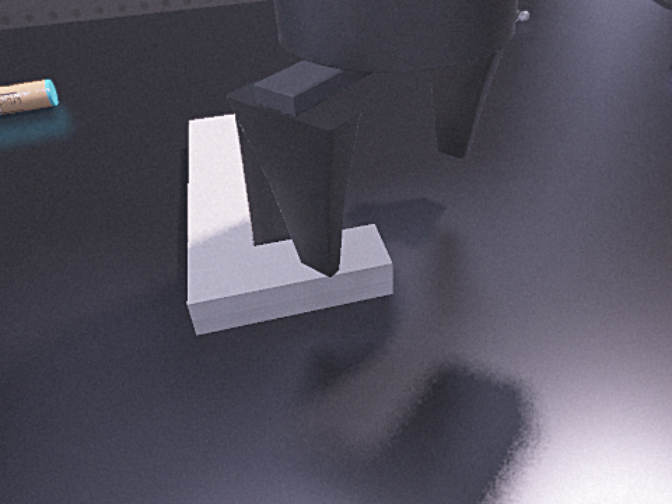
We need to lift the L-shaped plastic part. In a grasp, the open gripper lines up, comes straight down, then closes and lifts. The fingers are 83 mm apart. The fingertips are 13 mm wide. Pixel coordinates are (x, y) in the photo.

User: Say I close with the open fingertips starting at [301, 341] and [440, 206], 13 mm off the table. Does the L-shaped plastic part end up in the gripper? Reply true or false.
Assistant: false
